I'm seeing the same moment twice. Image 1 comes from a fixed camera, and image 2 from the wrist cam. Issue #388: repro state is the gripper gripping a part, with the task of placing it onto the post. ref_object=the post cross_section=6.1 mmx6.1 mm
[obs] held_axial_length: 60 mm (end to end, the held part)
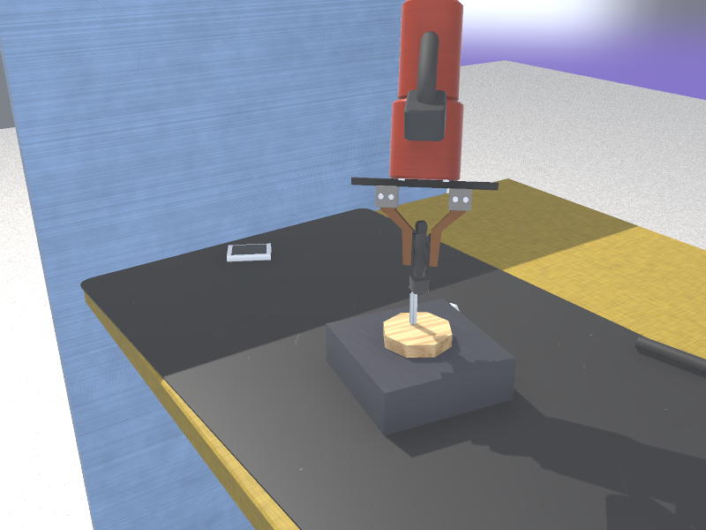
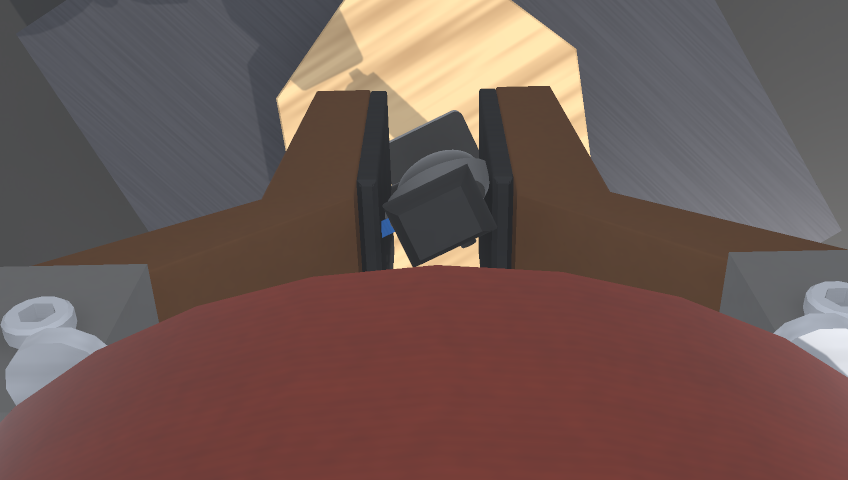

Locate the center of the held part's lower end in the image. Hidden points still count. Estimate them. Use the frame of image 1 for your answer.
[418, 290]
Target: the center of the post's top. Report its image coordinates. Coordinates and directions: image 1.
[413, 292]
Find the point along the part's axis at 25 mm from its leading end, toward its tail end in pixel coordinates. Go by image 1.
[419, 262]
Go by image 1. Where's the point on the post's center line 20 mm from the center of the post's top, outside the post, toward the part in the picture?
[414, 270]
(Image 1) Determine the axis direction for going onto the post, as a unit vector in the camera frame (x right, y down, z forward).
[0.01, 0.91, 0.42]
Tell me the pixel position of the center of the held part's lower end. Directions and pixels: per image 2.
[437, 165]
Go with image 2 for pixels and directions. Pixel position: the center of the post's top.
[464, 188]
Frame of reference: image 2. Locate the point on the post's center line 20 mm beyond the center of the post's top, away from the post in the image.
[470, 204]
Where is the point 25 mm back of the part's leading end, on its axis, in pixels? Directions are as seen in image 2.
[437, 181]
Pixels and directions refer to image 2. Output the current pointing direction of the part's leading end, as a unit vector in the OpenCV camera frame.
[0.01, -0.16, 0.99]
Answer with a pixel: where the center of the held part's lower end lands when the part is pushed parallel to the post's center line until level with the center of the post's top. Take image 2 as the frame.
[436, 163]
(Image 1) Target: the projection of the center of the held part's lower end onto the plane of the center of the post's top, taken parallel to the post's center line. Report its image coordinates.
[418, 294]
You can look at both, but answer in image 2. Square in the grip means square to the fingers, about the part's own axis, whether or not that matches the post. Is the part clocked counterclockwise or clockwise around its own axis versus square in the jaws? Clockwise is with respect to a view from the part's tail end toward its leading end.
counterclockwise
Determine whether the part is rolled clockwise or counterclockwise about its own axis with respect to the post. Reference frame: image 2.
clockwise
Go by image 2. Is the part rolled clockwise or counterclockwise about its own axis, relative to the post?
clockwise
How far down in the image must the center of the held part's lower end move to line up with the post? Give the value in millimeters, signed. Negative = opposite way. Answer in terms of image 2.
3.9
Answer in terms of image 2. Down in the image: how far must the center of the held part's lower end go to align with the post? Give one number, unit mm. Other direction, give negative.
3.9
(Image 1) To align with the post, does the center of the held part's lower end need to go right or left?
left
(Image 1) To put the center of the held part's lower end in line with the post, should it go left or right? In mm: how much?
left, 4.0 mm
